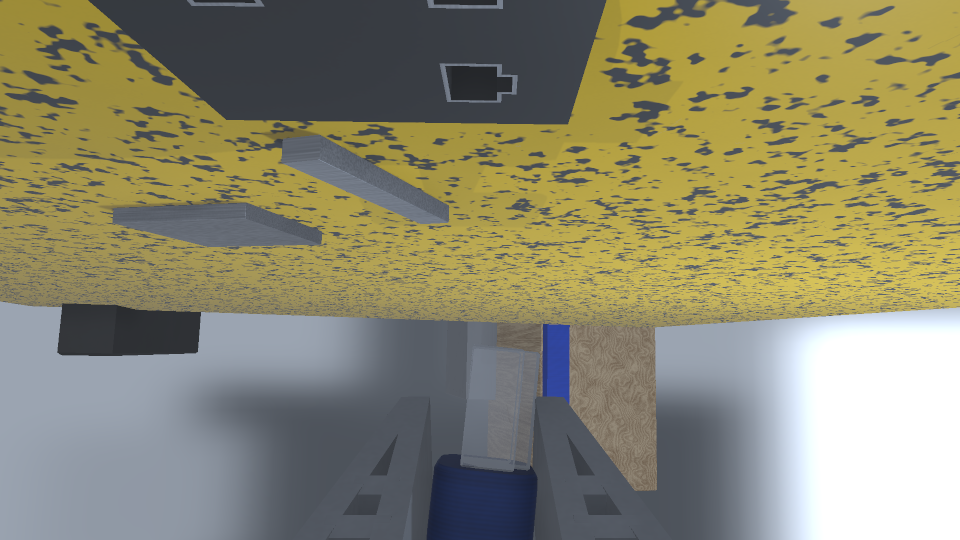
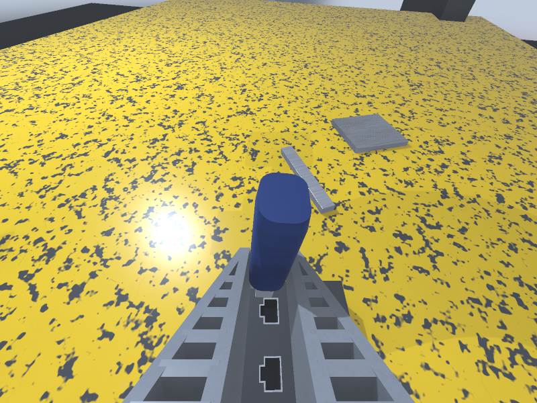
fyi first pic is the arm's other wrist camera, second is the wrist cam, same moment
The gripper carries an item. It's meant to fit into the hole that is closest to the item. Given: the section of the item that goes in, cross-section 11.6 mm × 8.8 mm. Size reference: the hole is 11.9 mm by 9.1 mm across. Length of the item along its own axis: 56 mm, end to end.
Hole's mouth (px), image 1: (472, 84)
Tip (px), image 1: (497, 348)
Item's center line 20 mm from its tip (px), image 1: (482, 503)
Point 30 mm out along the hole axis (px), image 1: (467, 293)
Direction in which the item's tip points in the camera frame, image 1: [0.10, -0.98, 0.17]
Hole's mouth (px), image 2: (271, 310)
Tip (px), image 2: (263, 283)
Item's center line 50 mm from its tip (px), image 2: (280, 211)
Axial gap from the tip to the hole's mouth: 37.3 mm
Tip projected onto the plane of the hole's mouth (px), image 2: (263, 310)
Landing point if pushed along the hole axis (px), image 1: (502, 84)

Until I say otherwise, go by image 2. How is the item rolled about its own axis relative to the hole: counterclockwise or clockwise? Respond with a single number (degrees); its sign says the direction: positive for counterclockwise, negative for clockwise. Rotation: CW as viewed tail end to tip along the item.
-1

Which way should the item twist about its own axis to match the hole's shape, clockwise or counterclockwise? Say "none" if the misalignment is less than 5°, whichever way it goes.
none

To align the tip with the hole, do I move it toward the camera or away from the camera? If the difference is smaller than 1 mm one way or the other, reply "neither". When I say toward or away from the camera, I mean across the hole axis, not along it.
neither

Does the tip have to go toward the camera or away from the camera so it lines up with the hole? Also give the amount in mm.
Away, 0.4 mm

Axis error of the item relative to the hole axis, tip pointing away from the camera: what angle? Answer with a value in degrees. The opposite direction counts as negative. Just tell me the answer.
+2

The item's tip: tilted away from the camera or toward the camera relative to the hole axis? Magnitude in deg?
Away, 2°

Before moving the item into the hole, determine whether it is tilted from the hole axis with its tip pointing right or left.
Left
